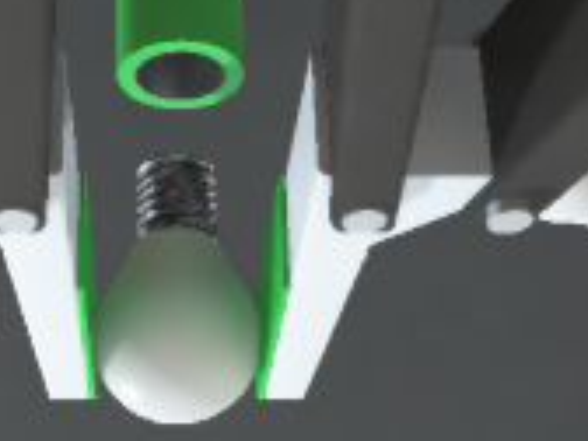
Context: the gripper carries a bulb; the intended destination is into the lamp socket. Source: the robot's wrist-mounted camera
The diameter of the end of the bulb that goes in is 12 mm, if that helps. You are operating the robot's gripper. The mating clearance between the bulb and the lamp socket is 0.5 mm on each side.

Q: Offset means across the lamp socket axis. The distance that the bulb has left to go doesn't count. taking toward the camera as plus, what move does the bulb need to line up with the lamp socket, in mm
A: +11 mm

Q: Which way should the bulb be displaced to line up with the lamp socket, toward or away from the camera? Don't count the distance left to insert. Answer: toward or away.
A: toward

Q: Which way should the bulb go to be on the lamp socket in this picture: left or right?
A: right

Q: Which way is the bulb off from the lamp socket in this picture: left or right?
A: left

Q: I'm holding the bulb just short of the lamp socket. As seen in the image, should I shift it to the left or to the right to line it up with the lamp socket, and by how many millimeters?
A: To the right, 1 mm
